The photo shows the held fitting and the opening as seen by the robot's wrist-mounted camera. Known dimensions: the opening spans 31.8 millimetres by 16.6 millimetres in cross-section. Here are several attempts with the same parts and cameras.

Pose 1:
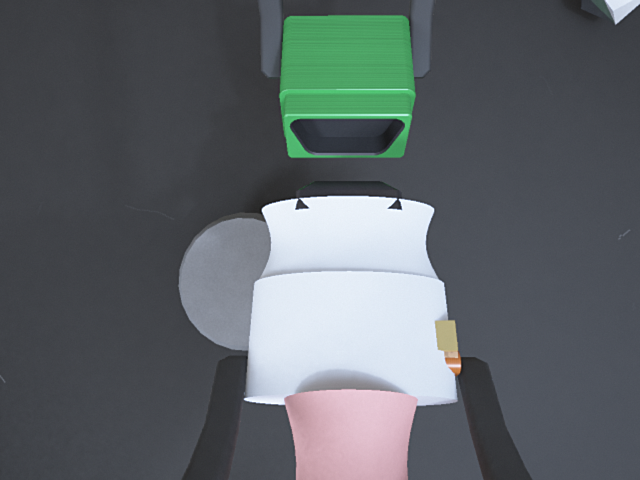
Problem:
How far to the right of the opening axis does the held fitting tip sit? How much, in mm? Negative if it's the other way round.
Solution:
0.0
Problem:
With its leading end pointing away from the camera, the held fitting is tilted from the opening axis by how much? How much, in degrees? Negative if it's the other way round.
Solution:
0
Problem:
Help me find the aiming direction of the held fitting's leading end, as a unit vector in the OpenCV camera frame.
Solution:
[0.01, -0.90, 0.44]

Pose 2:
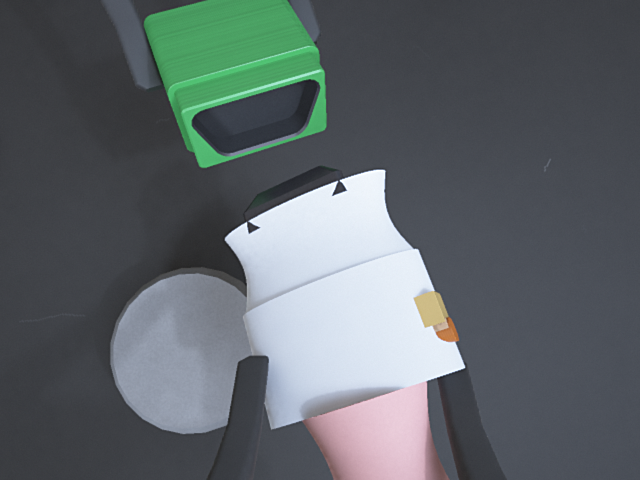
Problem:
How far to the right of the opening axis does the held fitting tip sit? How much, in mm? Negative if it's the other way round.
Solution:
+1.0
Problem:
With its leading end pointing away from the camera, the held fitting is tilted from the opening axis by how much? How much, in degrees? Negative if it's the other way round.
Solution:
-15
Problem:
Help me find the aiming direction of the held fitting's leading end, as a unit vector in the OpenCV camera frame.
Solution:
[-0.30, -0.91, 0.28]

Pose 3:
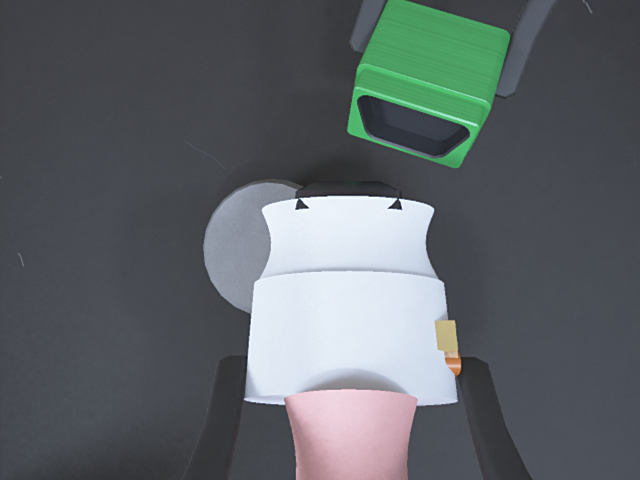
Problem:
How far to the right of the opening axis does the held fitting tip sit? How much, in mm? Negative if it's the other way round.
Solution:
-10.2
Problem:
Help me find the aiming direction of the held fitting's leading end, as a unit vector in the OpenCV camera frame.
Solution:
[0.01, -0.90, 0.44]

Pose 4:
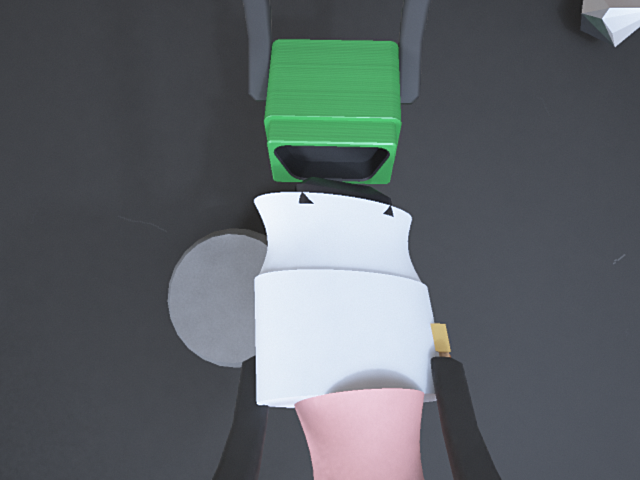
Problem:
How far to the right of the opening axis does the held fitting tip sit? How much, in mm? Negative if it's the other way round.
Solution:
+1.3
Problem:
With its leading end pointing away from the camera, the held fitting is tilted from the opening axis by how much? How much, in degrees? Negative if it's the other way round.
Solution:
0
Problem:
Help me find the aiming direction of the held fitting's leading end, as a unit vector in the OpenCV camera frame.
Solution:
[-0.09, -0.90, 0.44]
